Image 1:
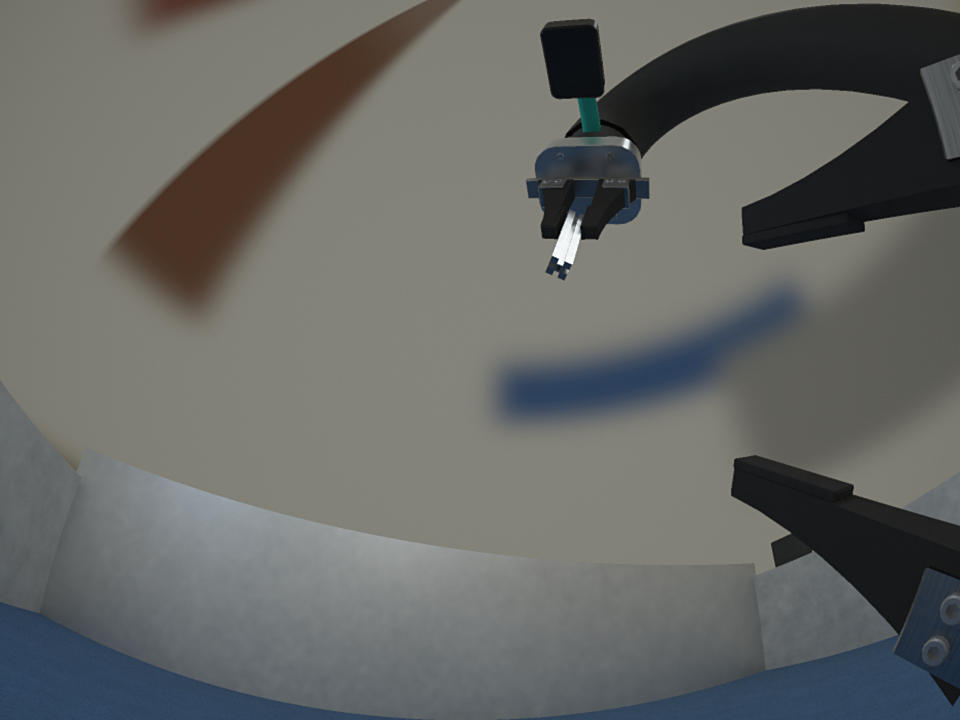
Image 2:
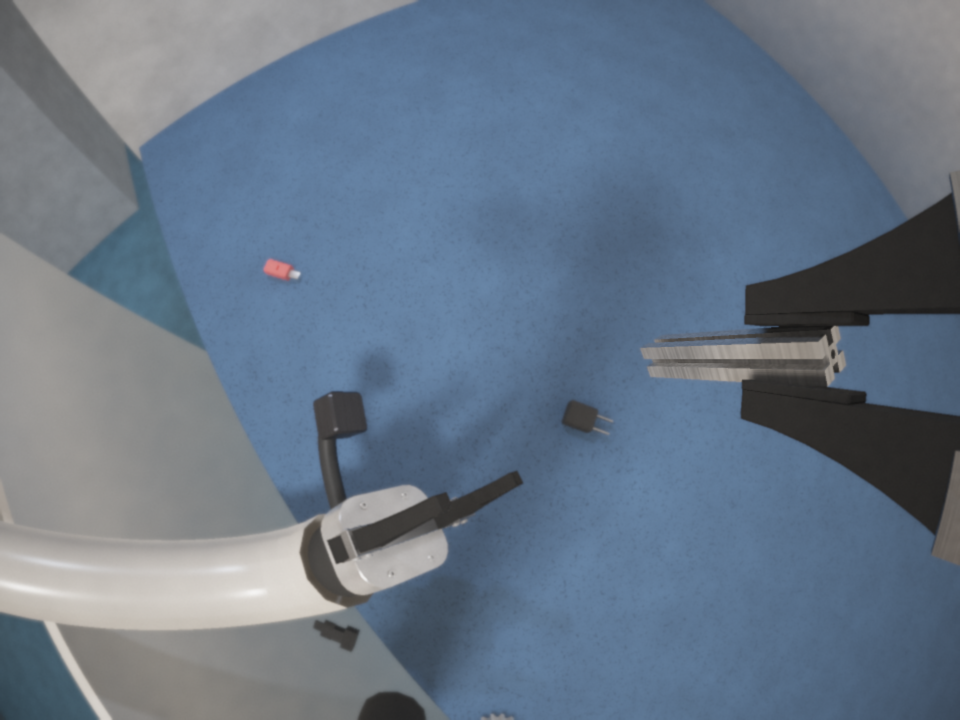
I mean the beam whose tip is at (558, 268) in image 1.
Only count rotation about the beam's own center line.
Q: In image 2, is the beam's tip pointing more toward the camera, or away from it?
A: Away

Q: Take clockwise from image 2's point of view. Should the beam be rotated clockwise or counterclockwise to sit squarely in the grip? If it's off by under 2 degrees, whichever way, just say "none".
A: Clockwise

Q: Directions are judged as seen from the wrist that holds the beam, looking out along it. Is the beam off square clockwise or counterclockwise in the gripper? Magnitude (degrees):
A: Counterclockwise, 26 degrees

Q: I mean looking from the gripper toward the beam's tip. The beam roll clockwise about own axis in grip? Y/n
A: No

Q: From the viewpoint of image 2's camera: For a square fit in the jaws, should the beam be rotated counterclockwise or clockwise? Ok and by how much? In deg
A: Clockwise, 26 degrees
